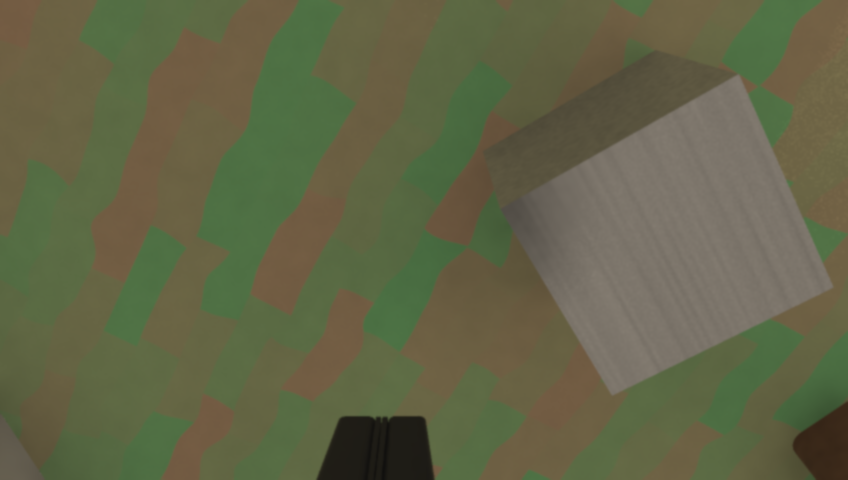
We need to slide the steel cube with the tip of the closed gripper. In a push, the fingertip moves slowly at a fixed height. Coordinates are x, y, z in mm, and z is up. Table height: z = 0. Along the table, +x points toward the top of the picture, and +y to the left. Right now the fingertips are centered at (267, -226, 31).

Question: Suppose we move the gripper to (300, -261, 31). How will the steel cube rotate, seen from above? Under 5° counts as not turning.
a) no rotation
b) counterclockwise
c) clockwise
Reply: a
